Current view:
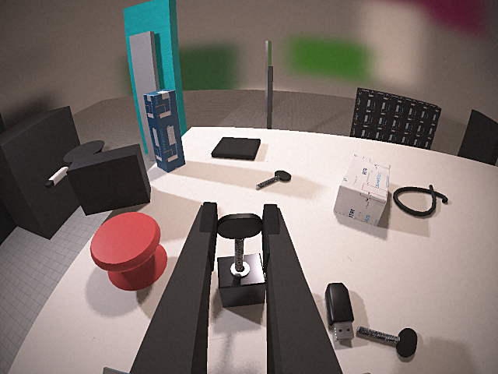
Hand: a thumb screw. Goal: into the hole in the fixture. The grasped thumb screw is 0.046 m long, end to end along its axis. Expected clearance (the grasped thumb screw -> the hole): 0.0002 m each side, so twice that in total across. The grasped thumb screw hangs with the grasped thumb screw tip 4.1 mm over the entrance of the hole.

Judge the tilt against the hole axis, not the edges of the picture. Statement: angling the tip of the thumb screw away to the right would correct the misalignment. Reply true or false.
true
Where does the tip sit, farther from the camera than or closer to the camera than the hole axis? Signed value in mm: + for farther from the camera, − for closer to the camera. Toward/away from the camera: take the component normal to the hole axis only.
-2.1
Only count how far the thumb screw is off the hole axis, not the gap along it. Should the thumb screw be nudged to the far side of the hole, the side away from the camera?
Yes
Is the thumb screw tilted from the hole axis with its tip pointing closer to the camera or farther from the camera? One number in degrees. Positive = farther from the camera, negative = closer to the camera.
7
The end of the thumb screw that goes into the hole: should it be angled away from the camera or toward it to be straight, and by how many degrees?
Toward the camera, 7°
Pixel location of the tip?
[238, 267]
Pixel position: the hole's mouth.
[240, 268]
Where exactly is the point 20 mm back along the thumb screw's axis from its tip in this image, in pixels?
[239, 248]
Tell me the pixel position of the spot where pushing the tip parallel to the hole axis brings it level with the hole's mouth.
[238, 271]
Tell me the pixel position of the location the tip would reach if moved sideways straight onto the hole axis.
[239, 264]
